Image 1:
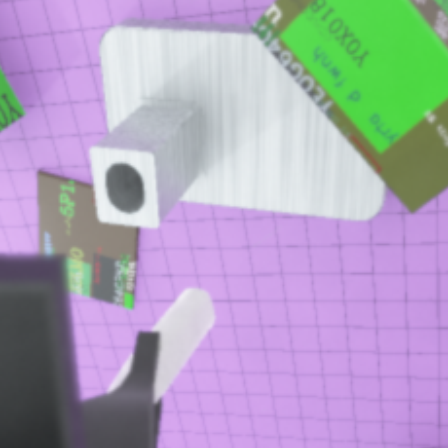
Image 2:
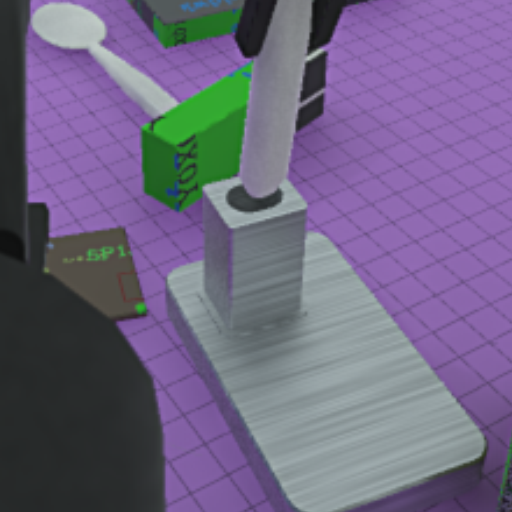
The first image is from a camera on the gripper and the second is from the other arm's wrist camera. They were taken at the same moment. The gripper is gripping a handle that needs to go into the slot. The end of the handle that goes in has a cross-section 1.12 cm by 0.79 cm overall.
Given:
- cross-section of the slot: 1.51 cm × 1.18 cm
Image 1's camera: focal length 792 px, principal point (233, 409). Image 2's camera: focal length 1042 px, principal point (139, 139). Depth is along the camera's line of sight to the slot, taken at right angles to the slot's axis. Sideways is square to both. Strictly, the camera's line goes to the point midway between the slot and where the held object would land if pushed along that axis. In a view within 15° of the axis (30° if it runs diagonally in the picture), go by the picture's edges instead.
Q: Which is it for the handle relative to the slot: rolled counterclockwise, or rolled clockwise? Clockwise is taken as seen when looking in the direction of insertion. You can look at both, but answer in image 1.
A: counterclockwise

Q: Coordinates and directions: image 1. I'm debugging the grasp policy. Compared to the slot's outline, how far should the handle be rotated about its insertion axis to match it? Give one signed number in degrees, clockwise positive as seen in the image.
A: 20°

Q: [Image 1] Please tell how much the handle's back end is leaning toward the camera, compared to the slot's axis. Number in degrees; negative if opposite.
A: +5

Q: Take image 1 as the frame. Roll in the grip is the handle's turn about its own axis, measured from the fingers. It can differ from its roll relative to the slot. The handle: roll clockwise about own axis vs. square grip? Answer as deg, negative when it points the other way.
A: -20

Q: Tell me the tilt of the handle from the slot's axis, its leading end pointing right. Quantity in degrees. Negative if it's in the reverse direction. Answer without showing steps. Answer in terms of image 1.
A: +4

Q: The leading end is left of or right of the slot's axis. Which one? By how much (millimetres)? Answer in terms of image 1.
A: 34.1 mm right

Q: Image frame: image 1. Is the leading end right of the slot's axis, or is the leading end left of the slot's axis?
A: right
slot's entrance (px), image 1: (124, 188)
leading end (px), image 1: (202, 302)
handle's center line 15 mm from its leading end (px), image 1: (182, 328)
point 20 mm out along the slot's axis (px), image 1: (95, 218)
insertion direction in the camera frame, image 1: [0.28, -0.60, 0.75]
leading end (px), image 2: (261, 189)
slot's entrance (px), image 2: (254, 196)
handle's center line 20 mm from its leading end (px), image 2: (272, 109)
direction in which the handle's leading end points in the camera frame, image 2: [-0.05, 0.83, 0.55]
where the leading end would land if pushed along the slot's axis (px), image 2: (257, 291)
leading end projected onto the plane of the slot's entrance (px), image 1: (235, 248)

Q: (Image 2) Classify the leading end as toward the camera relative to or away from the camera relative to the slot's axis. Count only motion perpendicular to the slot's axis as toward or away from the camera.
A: toward
